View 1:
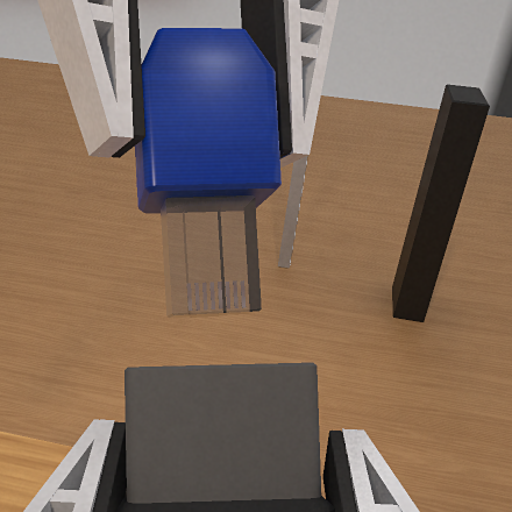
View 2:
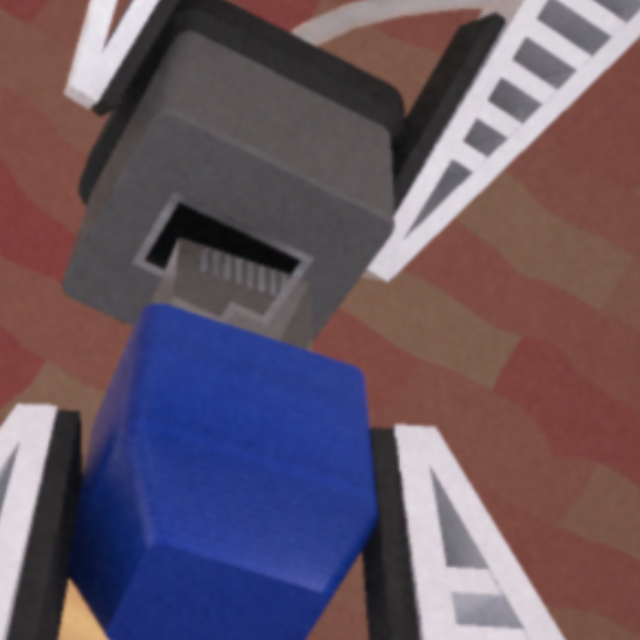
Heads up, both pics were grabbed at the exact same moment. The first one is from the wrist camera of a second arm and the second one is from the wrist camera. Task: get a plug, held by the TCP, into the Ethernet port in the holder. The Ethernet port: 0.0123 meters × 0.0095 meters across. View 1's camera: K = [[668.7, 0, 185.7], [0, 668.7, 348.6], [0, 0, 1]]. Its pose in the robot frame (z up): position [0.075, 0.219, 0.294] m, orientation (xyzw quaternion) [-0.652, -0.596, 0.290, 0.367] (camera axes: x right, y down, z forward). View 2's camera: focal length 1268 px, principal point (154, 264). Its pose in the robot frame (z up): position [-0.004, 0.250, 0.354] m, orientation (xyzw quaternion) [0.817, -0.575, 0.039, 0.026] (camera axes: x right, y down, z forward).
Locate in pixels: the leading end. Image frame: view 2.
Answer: (230, 288)
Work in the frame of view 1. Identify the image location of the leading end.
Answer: (212, 314)
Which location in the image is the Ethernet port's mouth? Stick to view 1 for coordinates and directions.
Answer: (215, 366)
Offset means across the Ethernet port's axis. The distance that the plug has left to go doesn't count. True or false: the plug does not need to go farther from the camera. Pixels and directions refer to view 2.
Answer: False
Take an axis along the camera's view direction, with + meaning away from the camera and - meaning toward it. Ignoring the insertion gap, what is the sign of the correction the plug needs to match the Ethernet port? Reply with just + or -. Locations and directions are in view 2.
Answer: +
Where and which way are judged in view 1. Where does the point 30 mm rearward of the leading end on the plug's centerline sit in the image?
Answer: (199, 88)
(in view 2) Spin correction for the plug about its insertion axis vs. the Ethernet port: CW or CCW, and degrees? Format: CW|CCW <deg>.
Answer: CW 7
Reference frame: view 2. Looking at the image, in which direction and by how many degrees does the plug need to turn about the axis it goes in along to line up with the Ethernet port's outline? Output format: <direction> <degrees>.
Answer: clockwise 7
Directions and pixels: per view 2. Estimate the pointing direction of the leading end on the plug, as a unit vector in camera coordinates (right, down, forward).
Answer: [0.08, -0.55, 0.83]
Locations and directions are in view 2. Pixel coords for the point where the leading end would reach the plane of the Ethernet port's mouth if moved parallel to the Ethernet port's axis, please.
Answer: (236, 243)
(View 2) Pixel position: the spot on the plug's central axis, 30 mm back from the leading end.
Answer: (217, 549)
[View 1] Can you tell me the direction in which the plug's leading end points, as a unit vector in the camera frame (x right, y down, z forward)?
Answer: [0.06, 1.00, 0.00]
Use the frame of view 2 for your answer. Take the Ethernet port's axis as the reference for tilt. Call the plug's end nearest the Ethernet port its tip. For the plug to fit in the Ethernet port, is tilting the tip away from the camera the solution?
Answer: No
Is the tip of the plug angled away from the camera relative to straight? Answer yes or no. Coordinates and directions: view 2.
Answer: yes
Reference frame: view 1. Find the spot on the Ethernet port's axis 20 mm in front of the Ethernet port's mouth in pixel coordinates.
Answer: (211, 220)
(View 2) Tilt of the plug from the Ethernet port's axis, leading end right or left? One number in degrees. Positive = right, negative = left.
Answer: -3
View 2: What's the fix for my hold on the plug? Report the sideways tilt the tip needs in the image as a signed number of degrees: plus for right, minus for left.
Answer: 3°
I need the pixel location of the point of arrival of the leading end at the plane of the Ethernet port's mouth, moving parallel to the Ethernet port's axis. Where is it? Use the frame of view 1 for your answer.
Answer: (214, 366)
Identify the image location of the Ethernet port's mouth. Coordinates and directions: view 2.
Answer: (221, 260)
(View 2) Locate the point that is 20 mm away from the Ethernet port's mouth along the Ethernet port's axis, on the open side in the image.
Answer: (199, 406)
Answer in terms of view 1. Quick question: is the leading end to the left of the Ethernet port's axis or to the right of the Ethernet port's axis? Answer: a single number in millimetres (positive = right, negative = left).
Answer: -0.2
